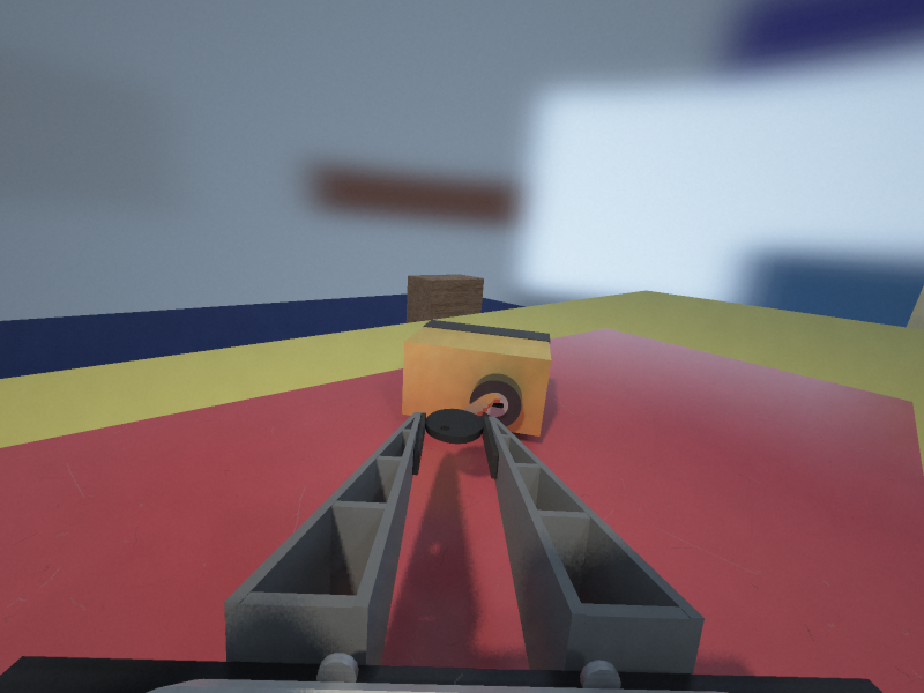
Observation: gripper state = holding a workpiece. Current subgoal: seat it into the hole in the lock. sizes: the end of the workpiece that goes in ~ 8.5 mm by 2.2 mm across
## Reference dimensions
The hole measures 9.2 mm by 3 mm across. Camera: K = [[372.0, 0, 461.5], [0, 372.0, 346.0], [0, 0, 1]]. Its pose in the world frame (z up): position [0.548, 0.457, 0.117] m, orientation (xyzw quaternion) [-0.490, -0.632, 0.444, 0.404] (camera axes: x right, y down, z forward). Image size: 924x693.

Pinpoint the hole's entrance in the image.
(495, 404)
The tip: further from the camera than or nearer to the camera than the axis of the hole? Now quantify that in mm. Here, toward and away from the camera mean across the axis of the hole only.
9.6 mm nearer
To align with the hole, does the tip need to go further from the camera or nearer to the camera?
further
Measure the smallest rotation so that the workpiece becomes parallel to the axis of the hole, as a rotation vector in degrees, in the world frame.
[0, 0, 21]
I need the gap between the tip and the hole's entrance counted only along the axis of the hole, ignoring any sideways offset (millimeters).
11.2
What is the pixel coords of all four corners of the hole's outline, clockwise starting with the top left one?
(487, 400), (503, 403), (503, 408), (486, 405)
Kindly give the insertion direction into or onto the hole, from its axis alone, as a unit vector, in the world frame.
[-1.00, 0.00, 0.00]
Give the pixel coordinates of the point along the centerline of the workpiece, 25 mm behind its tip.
(470, 413)
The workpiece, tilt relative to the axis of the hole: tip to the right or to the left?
right
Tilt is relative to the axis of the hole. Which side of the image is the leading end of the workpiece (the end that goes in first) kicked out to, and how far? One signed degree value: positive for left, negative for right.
-20°
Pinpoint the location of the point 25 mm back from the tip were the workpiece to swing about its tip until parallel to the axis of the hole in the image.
(489, 418)
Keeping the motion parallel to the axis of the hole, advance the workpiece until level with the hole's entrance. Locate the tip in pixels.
(497, 388)
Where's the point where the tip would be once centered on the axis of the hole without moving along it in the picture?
(492, 413)
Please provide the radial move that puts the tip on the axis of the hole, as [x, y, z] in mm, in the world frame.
[0.0, -0.4, -9.7]
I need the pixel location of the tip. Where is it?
(495, 396)
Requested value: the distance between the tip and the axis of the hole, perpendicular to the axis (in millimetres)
9.7
